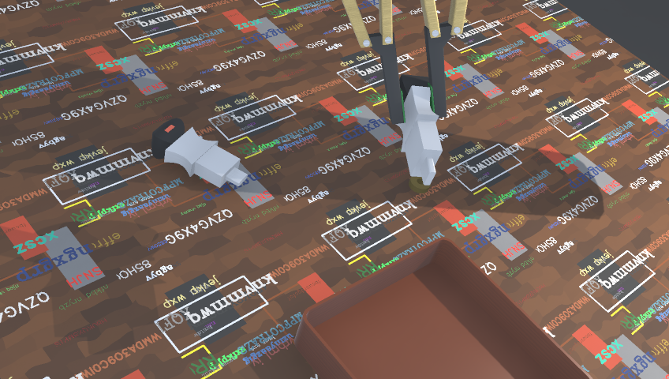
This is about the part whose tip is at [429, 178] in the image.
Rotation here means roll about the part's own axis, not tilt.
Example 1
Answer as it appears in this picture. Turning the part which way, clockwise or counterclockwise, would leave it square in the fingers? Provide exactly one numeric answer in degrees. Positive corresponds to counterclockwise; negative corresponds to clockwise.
19

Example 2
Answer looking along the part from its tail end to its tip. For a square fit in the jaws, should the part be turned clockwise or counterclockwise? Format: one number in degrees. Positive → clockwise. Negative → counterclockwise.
19

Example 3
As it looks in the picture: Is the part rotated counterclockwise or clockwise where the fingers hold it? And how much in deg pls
19° clockwise

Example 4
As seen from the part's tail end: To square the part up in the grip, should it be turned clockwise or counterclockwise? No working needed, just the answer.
Clockwise
